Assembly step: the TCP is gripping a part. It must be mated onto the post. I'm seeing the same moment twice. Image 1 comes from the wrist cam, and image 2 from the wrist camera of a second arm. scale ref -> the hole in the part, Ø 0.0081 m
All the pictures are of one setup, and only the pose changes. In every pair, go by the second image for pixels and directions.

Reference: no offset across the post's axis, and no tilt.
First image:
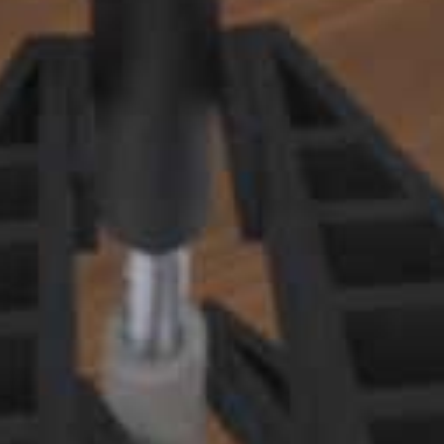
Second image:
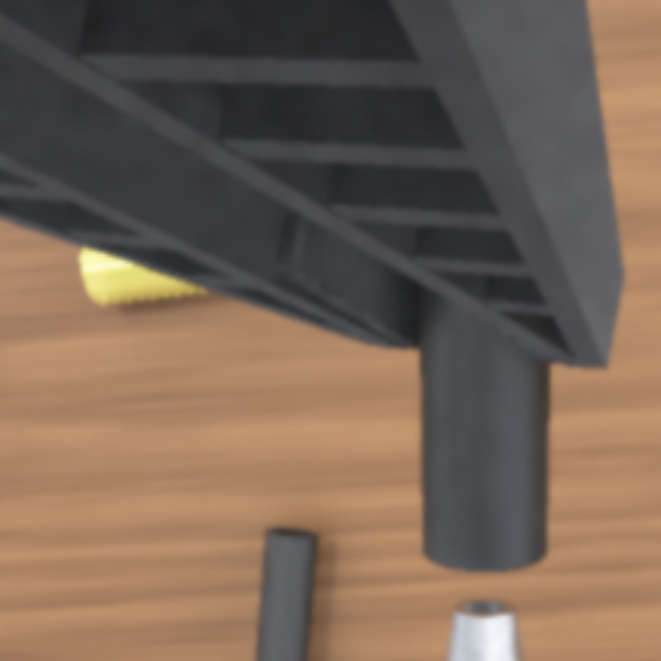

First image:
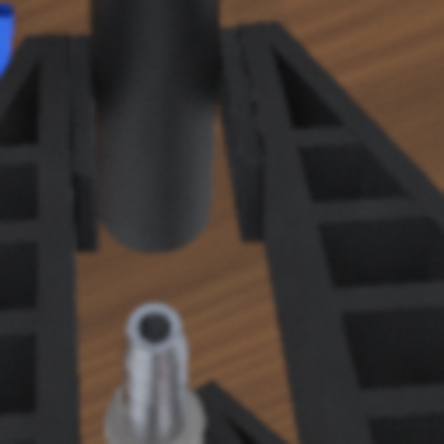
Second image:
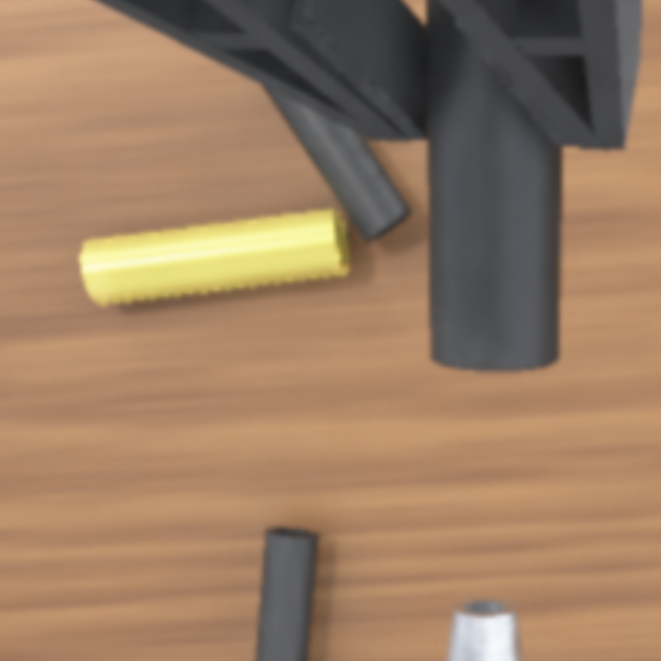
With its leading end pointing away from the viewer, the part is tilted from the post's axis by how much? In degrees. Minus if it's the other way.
0
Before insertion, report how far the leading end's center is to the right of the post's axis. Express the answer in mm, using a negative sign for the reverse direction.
0.8
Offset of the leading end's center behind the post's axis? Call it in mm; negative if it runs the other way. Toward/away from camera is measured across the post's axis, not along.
1.5
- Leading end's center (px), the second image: (494, 360)
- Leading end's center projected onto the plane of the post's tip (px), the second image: (493, 602)
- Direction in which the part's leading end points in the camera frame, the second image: [-0.02, 0.93, 0.37]

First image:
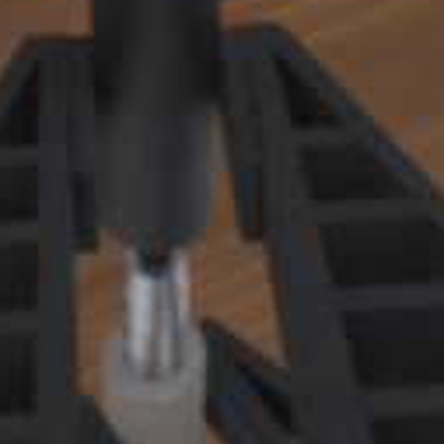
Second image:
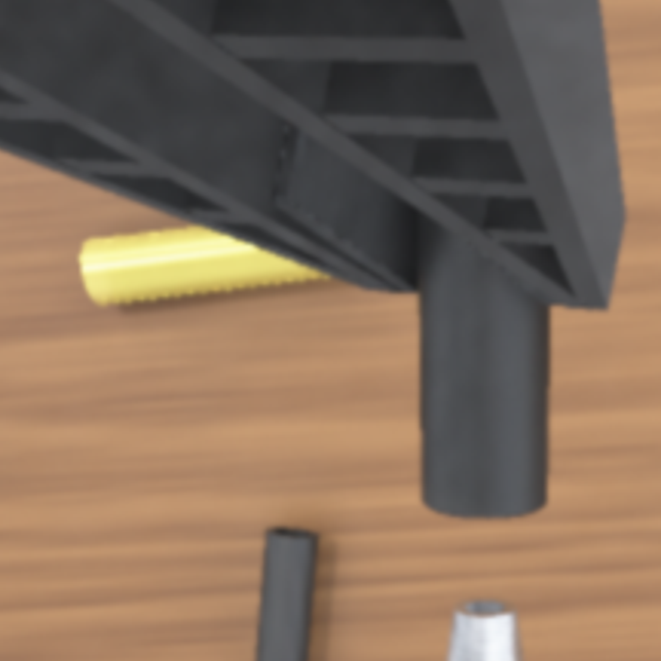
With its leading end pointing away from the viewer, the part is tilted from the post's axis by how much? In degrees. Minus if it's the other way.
0
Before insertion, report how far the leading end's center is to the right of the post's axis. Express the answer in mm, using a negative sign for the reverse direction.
-0.1
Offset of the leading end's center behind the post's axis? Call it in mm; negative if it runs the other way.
-0.1
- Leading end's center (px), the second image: (484, 503)
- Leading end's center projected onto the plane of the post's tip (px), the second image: (484, 607)
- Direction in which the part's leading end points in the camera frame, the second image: [-0.02, 0.93, 0.37]

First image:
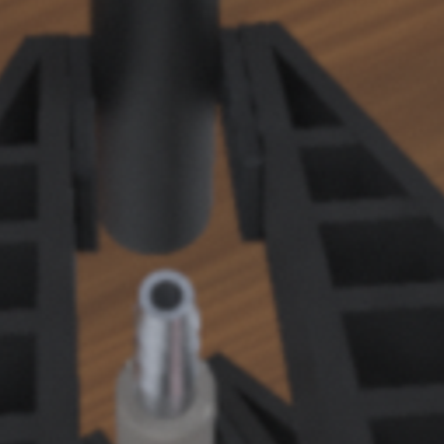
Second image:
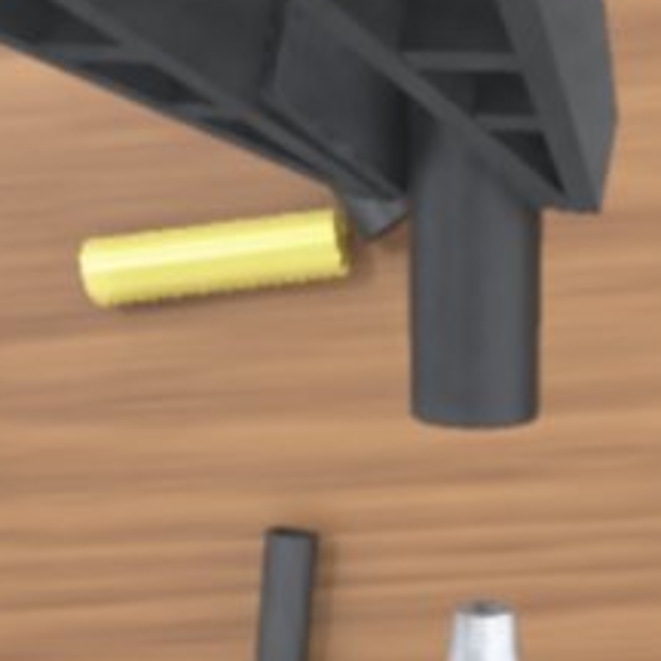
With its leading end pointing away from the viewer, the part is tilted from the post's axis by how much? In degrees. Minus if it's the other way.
0
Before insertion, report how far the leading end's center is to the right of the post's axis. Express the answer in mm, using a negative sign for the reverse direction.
-1.0
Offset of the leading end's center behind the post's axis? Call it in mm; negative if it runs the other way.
0.8
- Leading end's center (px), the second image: (474, 416)
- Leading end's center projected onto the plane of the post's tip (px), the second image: (474, 604)
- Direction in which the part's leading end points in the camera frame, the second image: [-0.02, 0.93, 0.36]

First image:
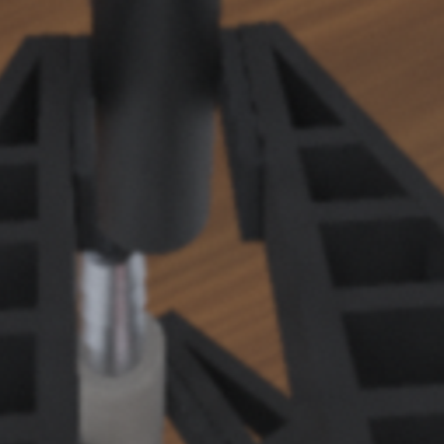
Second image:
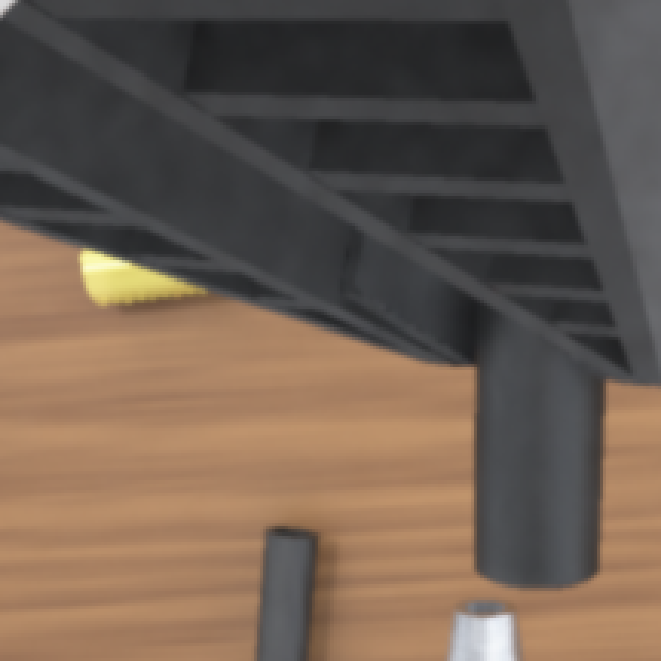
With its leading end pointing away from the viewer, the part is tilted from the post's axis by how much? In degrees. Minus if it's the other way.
0
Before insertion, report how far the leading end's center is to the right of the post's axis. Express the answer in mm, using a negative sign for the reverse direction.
4.9
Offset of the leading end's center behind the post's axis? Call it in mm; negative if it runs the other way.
-0.6
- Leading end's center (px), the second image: (536, 570)
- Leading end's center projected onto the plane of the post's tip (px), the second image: (536, 610)
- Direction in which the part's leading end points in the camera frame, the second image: [-0.02, 0.93, 0.37]

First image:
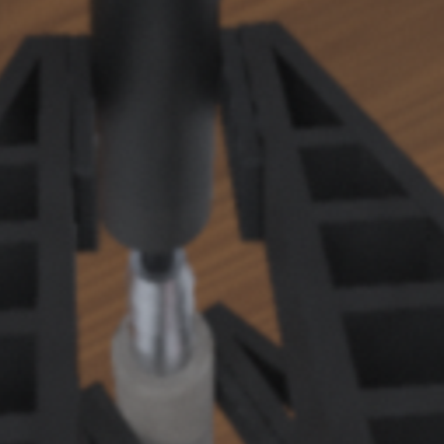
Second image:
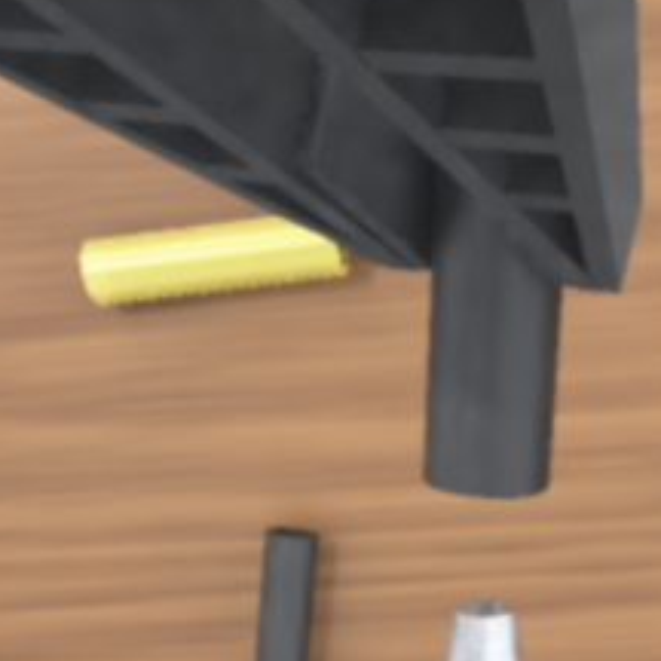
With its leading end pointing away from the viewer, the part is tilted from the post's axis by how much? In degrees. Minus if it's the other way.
-2
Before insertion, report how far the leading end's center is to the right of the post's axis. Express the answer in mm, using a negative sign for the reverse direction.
0.1
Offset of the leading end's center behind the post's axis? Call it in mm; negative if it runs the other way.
0.1
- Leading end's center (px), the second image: (486, 484)
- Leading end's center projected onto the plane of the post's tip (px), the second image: (485, 607)
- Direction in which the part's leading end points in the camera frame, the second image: [-0.07, 0.94, 0.33]
